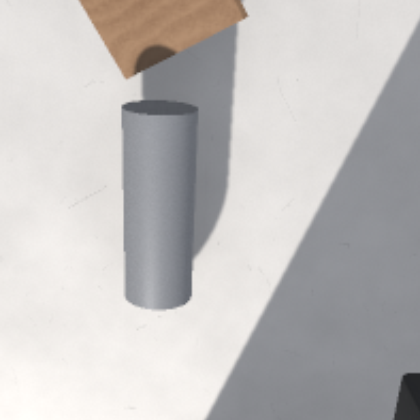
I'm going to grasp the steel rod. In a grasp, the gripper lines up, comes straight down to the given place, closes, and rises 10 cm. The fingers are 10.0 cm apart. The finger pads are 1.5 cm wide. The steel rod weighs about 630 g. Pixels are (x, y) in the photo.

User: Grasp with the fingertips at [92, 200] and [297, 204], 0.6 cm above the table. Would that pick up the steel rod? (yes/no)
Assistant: yes
